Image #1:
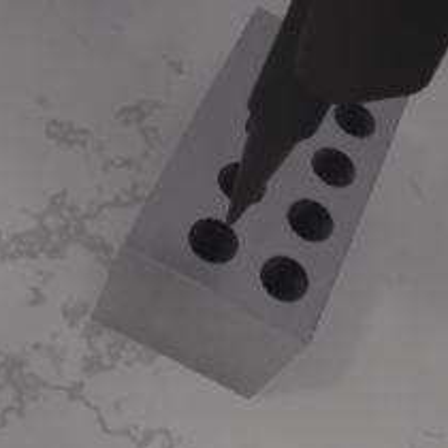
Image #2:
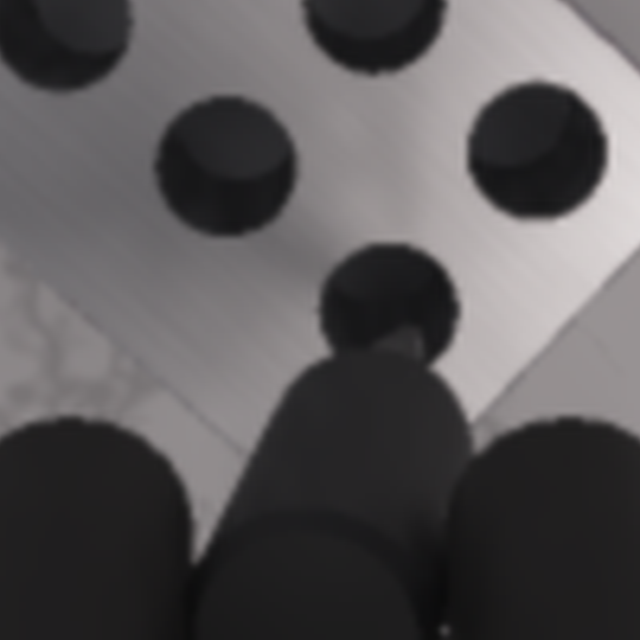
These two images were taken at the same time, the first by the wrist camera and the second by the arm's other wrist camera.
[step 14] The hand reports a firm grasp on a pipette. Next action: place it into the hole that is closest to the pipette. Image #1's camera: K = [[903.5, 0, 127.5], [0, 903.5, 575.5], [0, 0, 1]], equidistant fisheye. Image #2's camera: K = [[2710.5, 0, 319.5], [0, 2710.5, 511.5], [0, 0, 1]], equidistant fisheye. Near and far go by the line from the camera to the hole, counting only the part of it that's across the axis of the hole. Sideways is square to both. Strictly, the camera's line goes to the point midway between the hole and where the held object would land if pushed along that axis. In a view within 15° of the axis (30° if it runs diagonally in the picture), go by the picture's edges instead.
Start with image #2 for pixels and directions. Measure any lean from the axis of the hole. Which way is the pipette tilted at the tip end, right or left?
Right
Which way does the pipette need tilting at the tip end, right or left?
Left
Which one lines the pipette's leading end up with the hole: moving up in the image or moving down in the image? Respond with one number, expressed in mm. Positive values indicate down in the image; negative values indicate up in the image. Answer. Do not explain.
0.0
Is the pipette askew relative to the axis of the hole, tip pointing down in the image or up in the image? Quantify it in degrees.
0°
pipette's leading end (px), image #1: (230, 221)
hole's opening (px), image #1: (213, 240)
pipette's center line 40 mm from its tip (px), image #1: (290, 99)
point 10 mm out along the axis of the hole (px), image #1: (227, 219)
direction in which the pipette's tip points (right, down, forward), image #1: [-0.16, 0.20, 0.97]
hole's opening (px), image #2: (389, 311)
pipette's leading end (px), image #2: (406, 337)
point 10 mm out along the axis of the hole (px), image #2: (392, 335)
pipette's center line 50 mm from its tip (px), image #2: (352, 502)
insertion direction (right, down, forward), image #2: [0.00, -0.26, 0.97]
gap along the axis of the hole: 11.2 mm
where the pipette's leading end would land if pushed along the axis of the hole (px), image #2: (402, 311)
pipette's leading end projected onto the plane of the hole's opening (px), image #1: (215, 244)
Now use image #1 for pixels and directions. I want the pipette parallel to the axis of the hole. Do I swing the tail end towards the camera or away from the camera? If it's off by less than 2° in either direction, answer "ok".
towards
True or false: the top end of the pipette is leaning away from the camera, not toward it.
True
